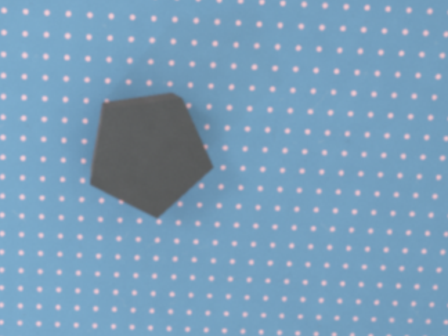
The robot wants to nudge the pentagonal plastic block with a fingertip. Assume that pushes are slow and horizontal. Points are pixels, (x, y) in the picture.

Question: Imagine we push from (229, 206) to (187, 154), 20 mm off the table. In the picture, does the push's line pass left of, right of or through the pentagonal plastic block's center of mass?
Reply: Right of it

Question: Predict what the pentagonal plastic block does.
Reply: It slides, and turns counterclockwise by about 20° (seen from above).
